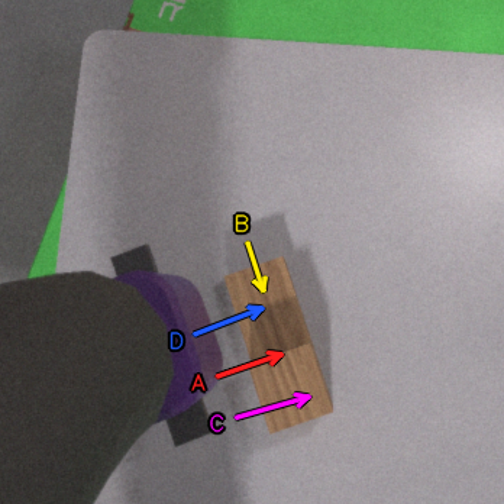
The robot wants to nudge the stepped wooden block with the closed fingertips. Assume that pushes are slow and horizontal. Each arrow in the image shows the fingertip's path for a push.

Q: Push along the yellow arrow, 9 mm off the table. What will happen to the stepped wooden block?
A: It slides along with almost no turn.
